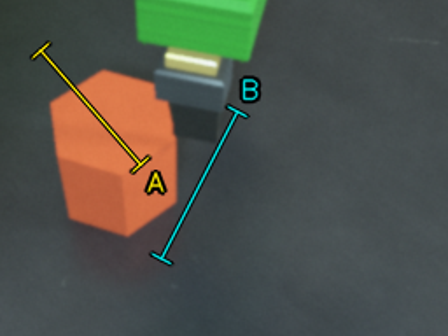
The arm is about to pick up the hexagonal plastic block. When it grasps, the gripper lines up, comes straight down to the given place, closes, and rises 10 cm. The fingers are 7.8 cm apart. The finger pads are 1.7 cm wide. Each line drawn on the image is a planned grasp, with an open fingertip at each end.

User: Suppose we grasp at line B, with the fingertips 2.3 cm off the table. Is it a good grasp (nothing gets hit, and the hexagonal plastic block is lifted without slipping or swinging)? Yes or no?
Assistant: No
